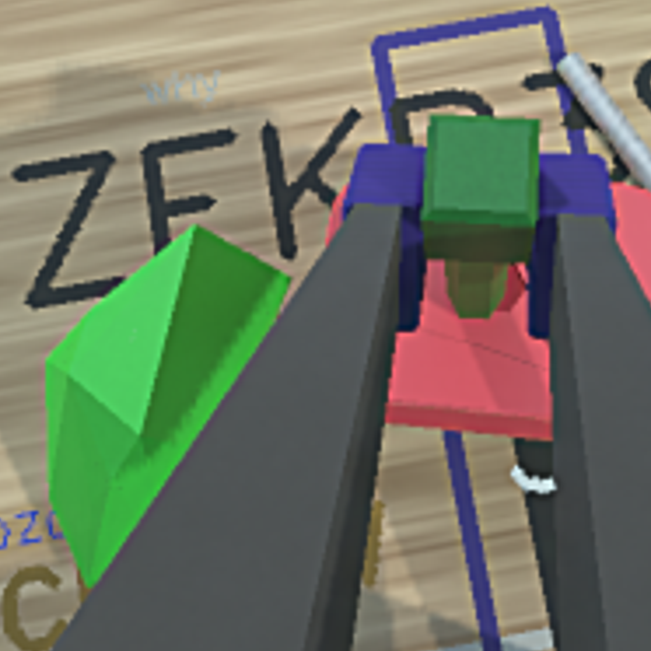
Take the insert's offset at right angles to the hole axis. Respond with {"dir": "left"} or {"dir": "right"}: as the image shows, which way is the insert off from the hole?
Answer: {"dir": "left"}
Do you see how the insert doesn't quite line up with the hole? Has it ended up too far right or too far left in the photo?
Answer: It's ended up too far left.
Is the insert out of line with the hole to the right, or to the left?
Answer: left
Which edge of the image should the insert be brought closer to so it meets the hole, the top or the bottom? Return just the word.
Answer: top
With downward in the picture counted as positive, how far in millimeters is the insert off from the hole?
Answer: +1 mm
